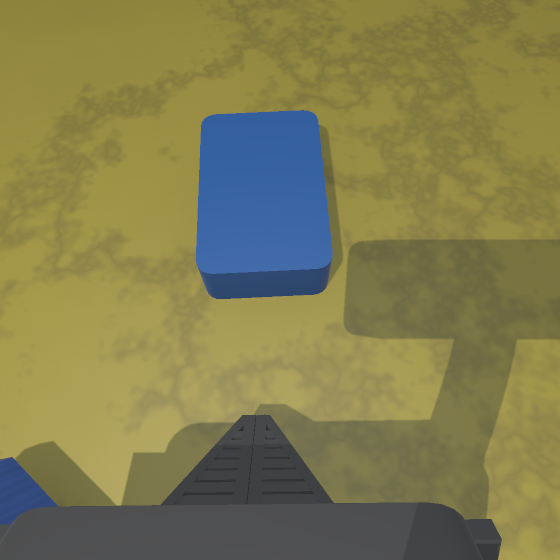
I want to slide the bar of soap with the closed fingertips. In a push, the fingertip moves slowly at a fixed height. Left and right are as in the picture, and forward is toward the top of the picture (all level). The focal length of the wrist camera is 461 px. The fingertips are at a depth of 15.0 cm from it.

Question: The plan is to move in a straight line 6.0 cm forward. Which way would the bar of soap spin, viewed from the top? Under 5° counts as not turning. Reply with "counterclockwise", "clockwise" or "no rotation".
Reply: no rotation

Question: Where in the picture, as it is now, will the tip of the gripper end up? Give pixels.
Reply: [260, 259]

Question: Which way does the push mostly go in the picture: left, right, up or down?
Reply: up
